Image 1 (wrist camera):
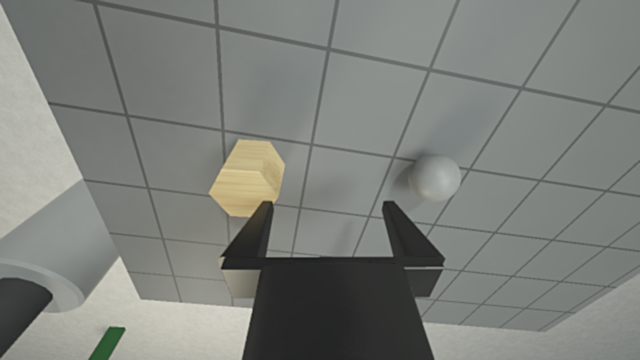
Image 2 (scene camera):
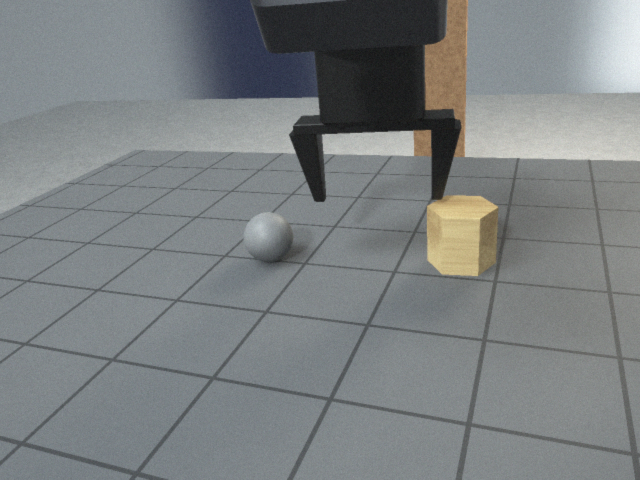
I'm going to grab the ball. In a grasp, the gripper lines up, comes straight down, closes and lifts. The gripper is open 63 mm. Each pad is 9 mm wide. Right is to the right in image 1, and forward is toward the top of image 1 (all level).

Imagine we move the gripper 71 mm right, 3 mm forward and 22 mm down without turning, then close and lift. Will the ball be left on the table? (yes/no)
no

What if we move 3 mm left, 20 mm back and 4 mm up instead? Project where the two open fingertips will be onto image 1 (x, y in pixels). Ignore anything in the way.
(271, 234) and (374, 234)

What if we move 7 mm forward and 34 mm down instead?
(279, 163) and (373, 163)

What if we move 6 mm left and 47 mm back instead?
(271, 256) and (363, 256)
